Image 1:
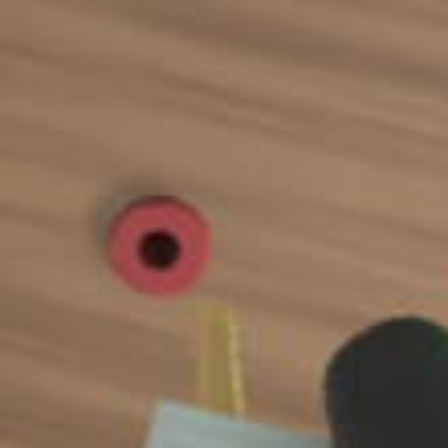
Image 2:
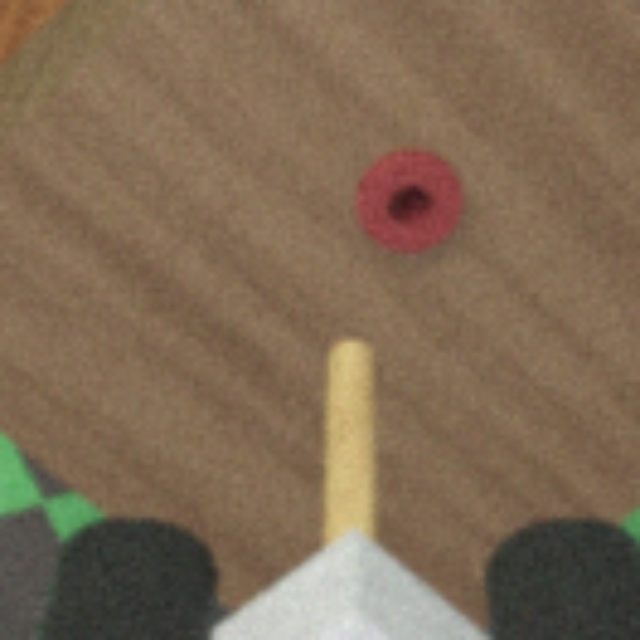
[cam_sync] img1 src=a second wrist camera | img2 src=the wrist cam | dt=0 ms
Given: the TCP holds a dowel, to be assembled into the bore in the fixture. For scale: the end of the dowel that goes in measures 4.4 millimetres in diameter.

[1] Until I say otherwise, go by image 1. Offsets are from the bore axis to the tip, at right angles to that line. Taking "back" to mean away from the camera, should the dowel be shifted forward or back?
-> back
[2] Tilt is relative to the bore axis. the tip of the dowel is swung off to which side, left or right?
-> left
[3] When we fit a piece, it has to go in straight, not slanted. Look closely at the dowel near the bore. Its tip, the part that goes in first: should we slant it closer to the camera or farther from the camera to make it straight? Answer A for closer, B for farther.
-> A
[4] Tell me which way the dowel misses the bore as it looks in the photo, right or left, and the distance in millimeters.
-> Right, 7.2 millimeters
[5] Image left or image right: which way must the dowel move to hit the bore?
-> Image left
